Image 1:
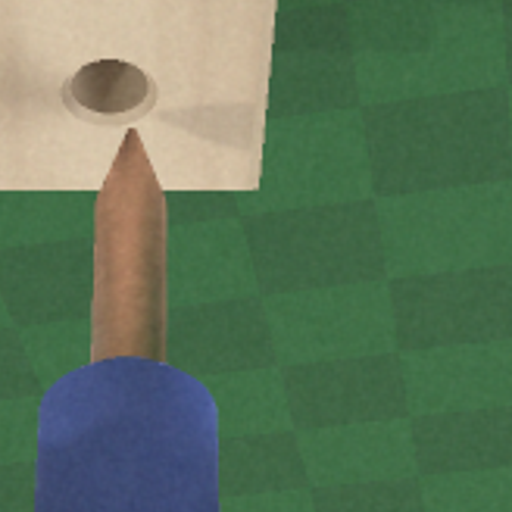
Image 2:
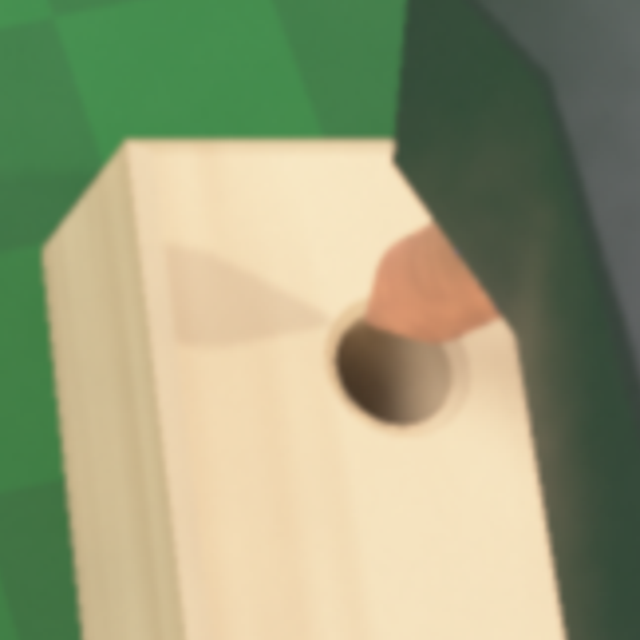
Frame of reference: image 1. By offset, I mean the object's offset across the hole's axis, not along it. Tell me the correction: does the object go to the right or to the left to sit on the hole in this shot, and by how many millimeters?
To the left, 2 millimeters

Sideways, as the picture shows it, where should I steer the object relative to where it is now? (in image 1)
Further left

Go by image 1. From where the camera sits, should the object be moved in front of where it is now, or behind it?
in front

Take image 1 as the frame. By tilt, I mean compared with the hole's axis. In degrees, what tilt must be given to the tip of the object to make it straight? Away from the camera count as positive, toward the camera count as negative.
-5°

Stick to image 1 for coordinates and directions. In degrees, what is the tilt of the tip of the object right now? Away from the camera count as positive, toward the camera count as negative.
+5°

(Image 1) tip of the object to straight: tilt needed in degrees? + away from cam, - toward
-5°
